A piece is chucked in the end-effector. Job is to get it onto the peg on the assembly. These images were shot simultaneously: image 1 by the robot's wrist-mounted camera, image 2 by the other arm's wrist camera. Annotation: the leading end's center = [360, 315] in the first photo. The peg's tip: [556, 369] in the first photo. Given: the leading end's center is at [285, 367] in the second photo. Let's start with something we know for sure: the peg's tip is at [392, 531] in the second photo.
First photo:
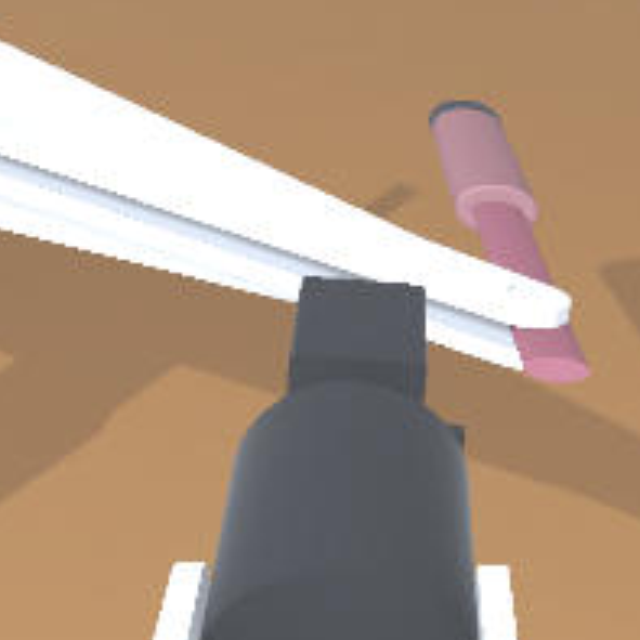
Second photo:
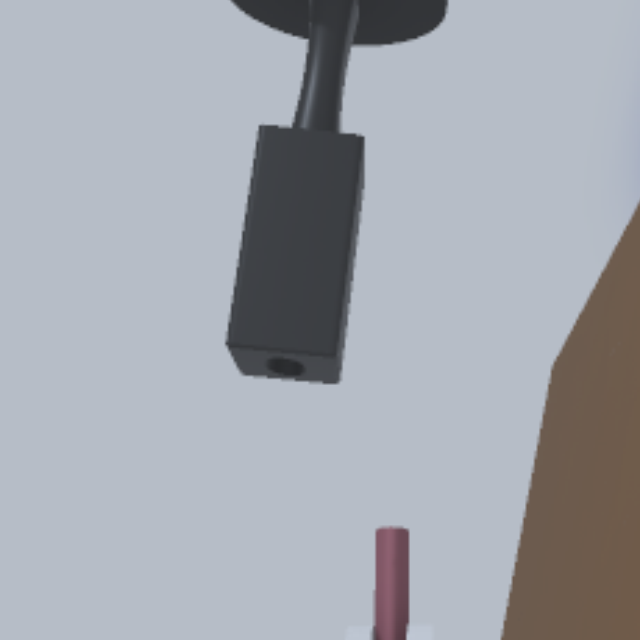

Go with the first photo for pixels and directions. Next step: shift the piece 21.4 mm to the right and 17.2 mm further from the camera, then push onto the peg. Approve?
No. Swing the piece's rear end 5° to the right and 4° nearer to the camera, pivoting on its leading end. Twist it 3° clockwise, as seen from its rear end. Then make that move, and guide it straight on.

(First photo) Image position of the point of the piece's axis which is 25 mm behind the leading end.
[353, 427]

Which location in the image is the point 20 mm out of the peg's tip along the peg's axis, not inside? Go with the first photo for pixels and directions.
[583, 441]

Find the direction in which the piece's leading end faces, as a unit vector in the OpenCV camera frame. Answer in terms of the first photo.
[0.00, -0.24, 0.97]

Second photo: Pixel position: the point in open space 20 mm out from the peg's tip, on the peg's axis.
[395, 335]

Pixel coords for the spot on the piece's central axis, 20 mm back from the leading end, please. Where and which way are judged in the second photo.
[315, 148]

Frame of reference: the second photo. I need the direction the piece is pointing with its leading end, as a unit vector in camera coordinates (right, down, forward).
[-0.09, 0.93, -0.36]

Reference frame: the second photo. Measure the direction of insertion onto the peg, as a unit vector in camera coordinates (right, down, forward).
[0.01, 0.91, -0.41]

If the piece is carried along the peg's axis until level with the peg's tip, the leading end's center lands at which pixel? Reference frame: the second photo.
[279, 495]

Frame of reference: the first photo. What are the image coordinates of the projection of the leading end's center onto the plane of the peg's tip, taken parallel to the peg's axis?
[357, 282]

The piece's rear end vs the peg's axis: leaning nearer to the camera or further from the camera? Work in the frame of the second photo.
nearer

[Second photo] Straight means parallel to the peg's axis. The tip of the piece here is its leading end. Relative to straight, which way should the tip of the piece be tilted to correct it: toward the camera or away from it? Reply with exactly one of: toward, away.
toward

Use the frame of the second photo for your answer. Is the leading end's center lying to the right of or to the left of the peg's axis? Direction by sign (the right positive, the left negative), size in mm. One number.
-10.4

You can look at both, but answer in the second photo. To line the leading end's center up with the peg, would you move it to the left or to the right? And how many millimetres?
right, 10.4 mm
